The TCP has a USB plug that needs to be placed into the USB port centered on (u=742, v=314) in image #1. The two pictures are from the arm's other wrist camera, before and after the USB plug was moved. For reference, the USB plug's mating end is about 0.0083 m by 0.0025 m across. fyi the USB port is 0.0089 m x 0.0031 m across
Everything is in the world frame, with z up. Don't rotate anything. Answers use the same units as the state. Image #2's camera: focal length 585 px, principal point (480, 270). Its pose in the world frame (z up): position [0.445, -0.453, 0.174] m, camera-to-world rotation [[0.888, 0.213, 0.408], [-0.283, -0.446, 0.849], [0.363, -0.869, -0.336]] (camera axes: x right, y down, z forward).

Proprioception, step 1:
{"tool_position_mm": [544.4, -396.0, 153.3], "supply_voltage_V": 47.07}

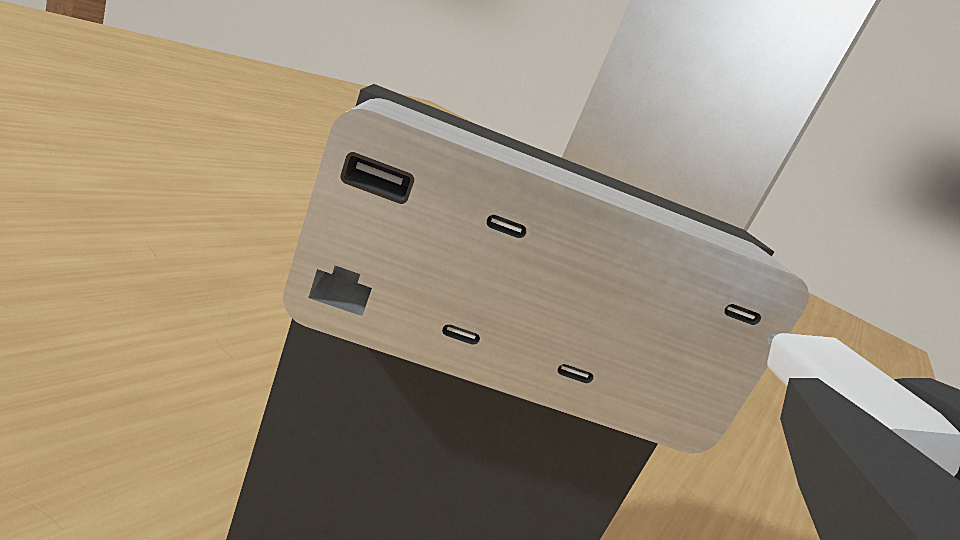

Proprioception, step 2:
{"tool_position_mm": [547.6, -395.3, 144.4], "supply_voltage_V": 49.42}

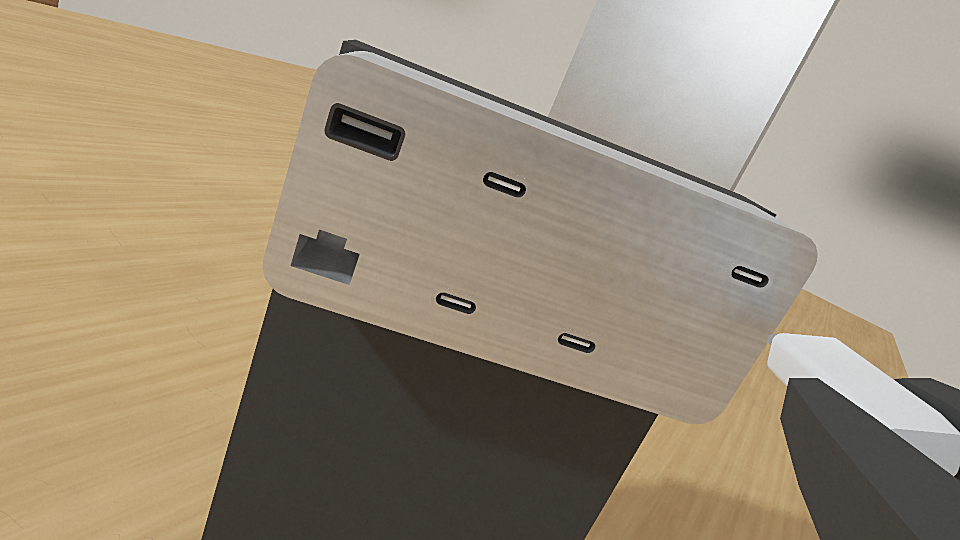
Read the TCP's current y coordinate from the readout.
-395.3
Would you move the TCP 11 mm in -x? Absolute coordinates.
[536.6, -395.3, 144.4]
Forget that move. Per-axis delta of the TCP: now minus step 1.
[3.2, 0.7, -8.9]
